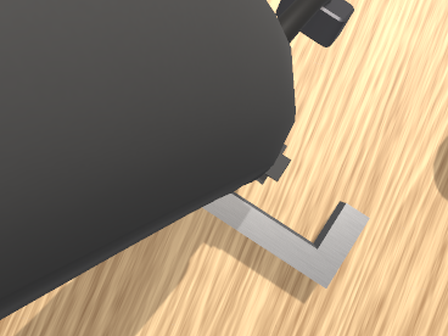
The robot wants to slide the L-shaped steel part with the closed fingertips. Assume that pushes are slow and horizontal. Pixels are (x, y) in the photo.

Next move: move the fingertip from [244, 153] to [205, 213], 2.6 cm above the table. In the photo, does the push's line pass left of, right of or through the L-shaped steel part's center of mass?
Left of it

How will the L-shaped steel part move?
It slides, and turns counterclockwise by about 20° (seen from above).
